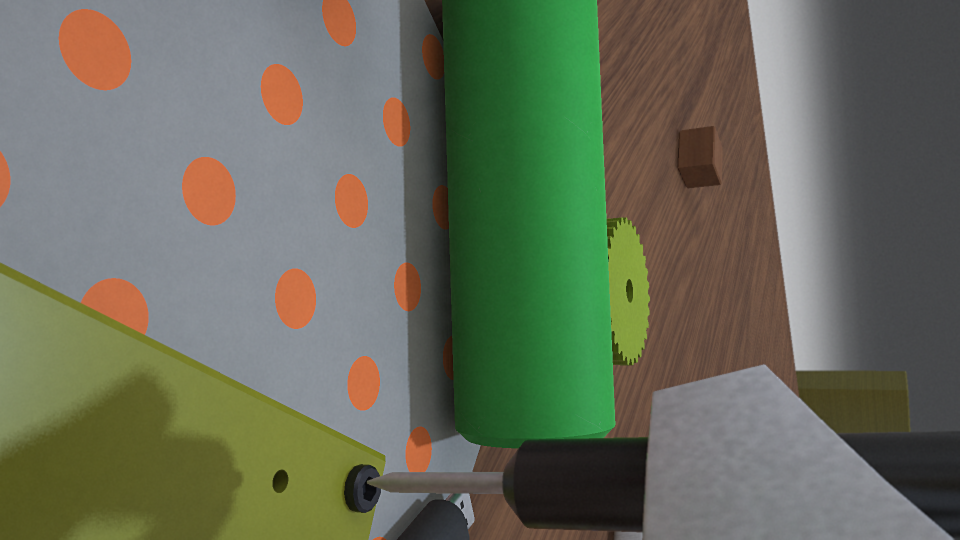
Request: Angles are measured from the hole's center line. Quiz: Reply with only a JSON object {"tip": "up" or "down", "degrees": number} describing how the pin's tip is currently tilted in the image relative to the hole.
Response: {"tip": "down", "degrees": 4}

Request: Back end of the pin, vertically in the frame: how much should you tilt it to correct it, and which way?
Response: 4°, down

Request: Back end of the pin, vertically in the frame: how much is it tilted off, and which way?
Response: 4°, up

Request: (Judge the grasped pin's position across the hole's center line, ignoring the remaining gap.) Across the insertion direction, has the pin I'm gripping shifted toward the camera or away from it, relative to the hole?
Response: It has shifted toward the camera.

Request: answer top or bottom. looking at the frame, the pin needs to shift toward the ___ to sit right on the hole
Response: bottom
